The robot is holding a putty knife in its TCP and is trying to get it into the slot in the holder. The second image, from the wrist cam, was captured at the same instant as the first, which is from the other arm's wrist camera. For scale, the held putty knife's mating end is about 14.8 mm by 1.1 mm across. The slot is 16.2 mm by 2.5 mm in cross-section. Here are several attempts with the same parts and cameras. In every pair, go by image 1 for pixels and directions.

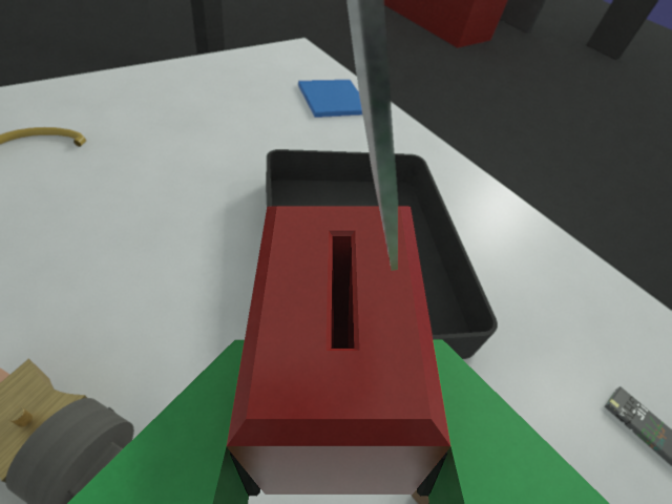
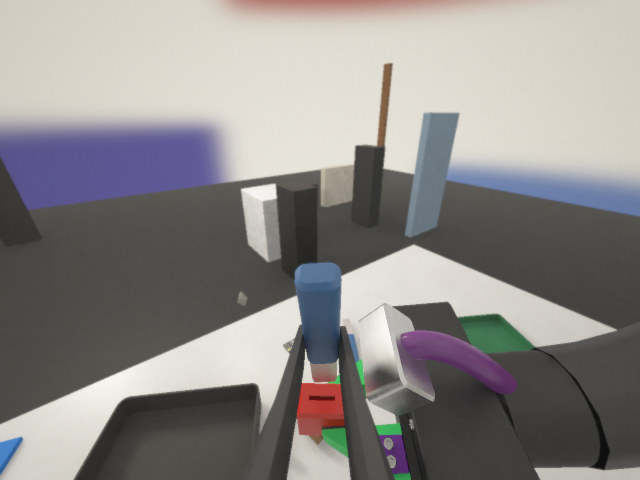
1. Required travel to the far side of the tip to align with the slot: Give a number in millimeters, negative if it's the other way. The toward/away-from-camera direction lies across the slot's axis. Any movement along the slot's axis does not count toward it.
+1.3
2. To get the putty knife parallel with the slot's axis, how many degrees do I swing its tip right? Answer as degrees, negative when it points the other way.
-9
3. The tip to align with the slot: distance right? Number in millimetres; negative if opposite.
-3.8
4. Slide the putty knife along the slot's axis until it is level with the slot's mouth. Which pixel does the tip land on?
(373, 294)
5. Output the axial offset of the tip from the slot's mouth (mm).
13.0 mm

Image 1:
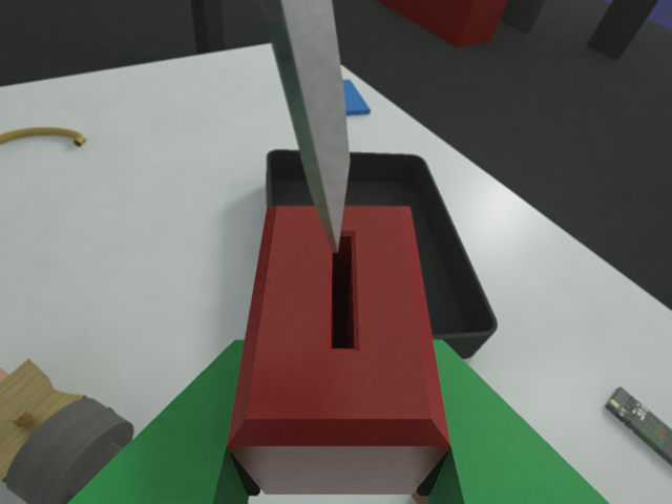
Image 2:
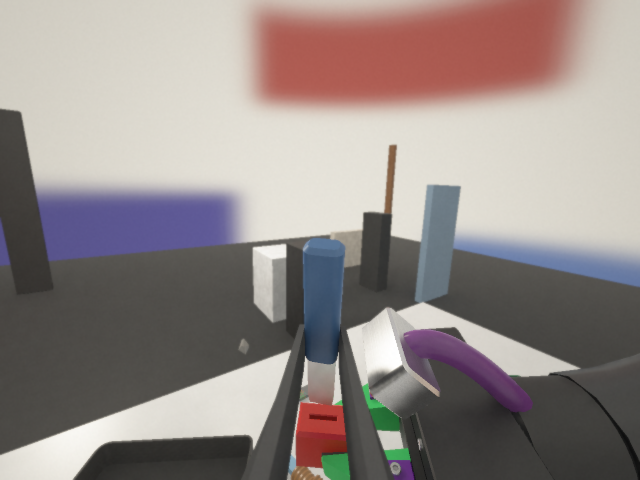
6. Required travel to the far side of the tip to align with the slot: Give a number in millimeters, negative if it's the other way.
-1.8
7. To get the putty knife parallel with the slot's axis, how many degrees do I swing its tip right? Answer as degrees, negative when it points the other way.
-8
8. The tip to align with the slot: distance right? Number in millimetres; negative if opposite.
+0.1
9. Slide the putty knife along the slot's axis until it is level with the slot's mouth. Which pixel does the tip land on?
(341, 271)
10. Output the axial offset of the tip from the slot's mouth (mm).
11.5 mm

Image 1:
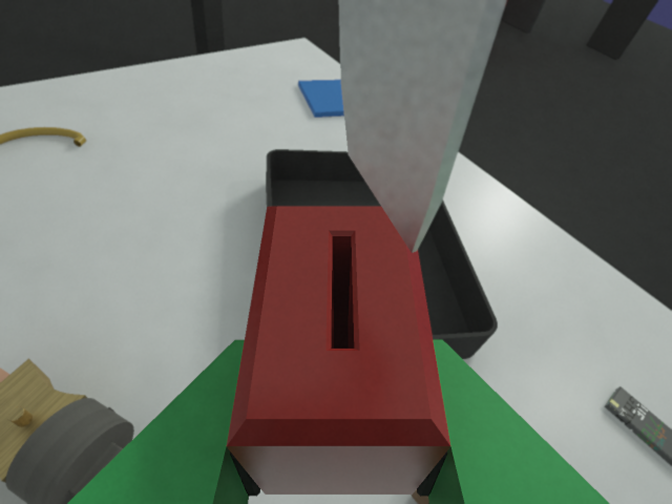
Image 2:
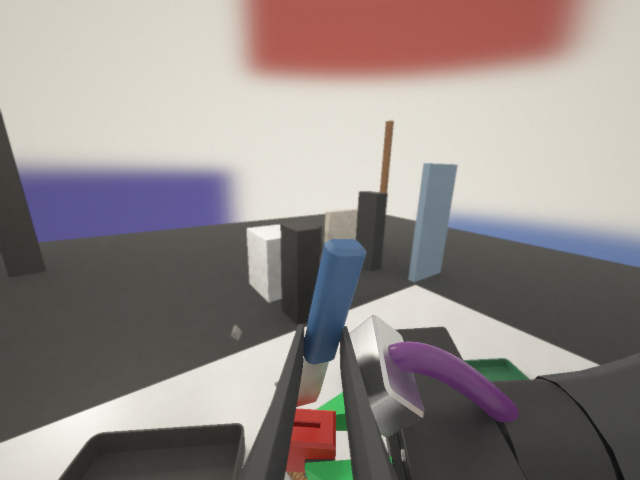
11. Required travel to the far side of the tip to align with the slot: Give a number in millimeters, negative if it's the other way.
-1.2
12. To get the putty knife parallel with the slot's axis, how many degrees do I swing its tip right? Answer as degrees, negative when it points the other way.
-1
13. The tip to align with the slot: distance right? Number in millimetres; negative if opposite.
-3.4
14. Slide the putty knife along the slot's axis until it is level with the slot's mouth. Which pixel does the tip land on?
(371, 277)
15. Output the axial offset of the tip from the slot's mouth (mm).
12.6 mm

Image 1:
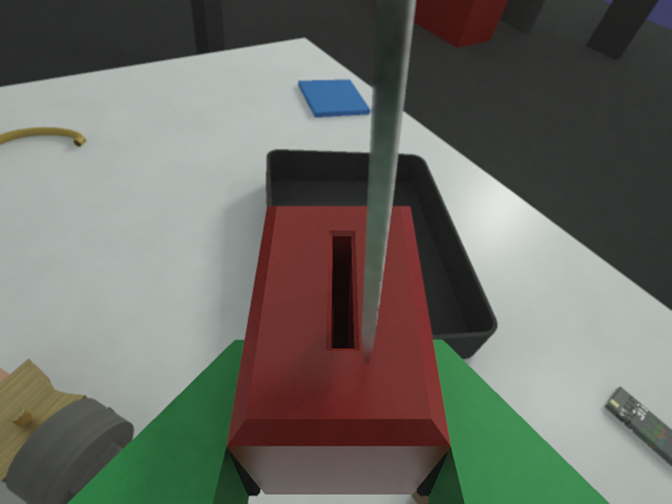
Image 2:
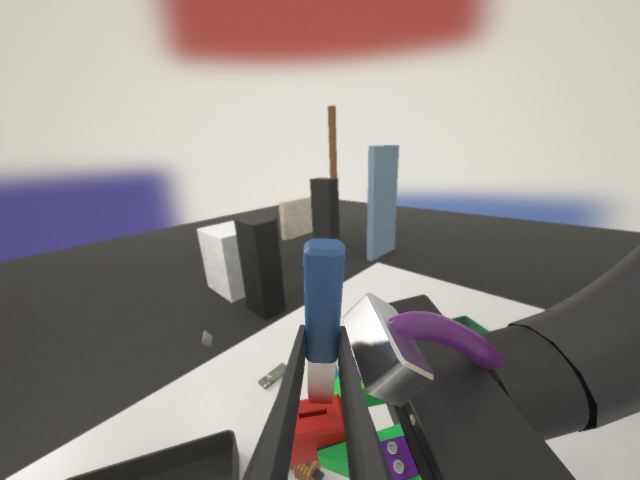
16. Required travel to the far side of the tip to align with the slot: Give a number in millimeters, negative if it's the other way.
+4.5
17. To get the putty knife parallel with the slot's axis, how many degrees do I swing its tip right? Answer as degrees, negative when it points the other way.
-1
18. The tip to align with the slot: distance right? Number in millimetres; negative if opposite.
-3.8
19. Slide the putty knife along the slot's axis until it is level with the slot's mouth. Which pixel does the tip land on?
(373, 318)
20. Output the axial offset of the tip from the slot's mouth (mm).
2.6 mm

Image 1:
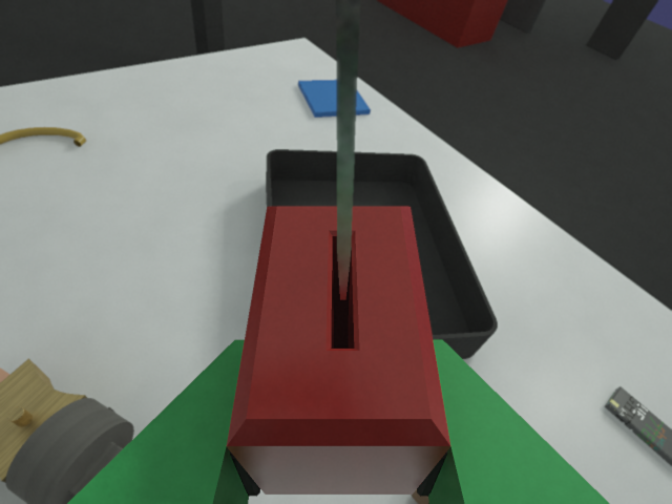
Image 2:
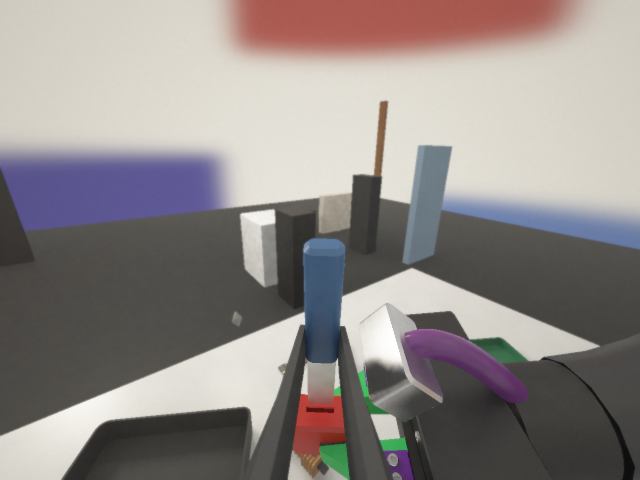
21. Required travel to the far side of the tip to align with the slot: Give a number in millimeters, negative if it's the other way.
0.0
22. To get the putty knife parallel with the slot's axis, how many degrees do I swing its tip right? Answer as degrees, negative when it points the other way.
0
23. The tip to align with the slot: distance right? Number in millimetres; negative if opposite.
0.0
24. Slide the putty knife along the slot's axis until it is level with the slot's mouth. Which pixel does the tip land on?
(342, 283)
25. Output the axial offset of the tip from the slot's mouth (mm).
6.5 mm
